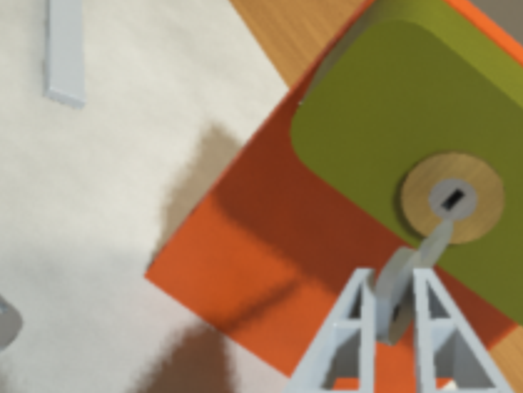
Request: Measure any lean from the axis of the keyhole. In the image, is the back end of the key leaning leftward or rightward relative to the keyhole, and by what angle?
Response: Leftward, 17°

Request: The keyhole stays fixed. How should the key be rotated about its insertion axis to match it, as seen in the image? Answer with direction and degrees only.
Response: clockwise 39 degrees

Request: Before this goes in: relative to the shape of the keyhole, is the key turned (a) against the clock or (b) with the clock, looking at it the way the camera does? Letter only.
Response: a
